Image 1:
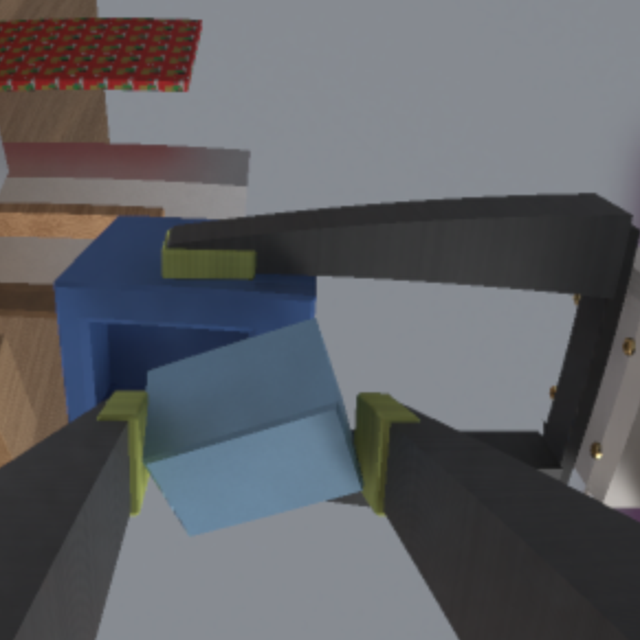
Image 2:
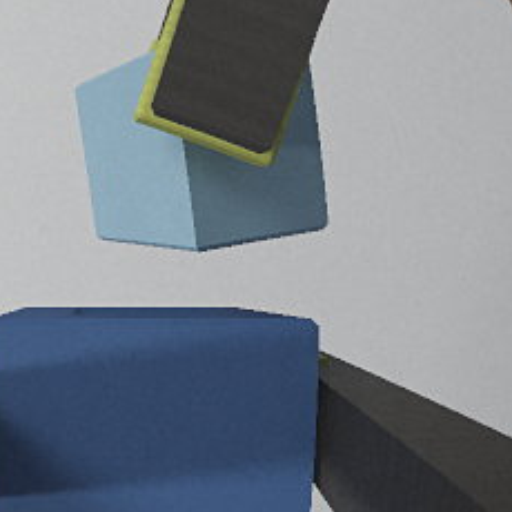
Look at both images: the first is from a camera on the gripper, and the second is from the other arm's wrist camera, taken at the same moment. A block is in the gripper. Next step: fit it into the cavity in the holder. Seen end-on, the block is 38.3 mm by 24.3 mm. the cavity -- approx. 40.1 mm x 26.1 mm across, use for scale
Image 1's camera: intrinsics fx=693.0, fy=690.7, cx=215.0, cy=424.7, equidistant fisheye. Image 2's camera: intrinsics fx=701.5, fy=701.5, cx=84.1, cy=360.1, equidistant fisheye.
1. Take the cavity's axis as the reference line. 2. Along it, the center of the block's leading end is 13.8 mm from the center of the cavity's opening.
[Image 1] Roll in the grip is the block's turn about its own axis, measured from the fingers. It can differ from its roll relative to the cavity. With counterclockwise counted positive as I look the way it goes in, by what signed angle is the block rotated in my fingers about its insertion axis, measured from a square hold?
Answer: 21.1°

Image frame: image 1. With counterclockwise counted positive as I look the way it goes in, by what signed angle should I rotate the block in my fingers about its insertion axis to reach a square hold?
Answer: -21.1°

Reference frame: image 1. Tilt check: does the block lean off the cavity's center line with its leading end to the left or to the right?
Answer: Left

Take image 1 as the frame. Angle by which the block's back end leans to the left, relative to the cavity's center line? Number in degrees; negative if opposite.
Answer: -11.4

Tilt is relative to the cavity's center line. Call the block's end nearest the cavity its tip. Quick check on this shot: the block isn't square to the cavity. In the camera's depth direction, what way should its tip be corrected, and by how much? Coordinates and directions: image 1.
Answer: Away from the camera, 5.3°

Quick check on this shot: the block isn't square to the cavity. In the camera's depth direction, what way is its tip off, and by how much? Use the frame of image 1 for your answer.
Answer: Toward the camera, 5.3°

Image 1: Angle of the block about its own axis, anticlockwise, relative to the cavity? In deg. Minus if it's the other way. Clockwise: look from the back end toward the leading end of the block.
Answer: 20.7

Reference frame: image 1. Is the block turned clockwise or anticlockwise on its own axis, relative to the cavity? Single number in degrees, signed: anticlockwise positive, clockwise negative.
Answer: 20.7

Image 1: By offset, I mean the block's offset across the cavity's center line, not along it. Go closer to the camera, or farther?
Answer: Farther.

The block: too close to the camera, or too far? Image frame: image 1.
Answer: Too close
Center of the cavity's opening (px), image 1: [166, 377]
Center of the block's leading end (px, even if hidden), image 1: [248, 384]
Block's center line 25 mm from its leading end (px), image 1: [256, 460]
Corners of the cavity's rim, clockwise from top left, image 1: [86, 325], [247, 335], [244, 427], [94, 414]
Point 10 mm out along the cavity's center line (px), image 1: [158, 396]
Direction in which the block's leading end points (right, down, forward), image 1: [-0.02, -0.65, 0.76]
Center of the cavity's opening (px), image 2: [149, 310]
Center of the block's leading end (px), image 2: [203, 234]
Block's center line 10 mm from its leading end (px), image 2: [195, 177]
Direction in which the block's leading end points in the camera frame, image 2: [0.15, 0.95, 0.27]
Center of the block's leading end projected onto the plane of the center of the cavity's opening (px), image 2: [203, 314]
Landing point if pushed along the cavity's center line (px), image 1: [254, 356]

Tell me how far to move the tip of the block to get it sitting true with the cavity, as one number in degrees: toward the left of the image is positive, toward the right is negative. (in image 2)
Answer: 6.8°
